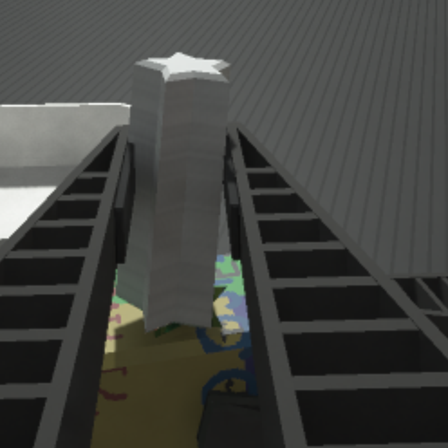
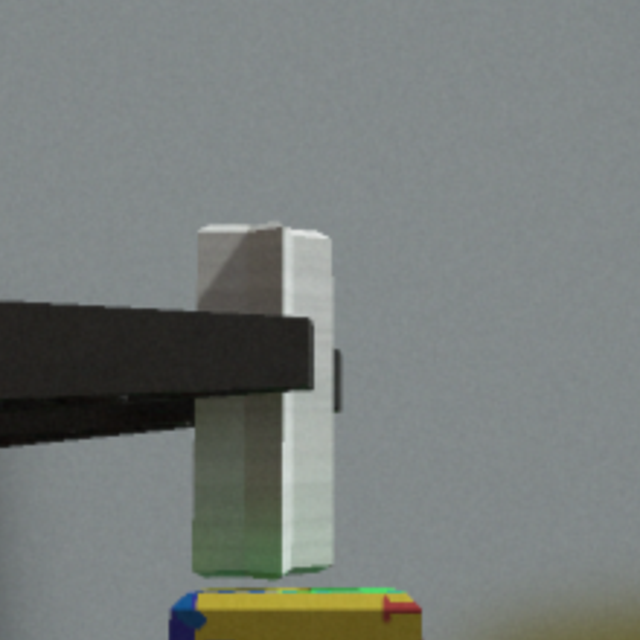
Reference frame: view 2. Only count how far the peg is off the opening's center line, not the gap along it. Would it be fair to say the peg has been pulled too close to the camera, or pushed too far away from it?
pushed
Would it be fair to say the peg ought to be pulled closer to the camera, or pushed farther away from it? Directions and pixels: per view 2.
pulled
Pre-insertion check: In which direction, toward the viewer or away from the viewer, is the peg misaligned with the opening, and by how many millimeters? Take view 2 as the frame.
Away from the viewer, 4 mm
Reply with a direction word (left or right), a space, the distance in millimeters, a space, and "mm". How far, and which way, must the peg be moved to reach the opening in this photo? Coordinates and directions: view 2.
right 4 mm
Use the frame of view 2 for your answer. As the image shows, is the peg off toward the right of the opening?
No
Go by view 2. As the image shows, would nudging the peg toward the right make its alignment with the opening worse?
No
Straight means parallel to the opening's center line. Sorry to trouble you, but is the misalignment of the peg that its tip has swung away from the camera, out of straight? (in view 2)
Yes
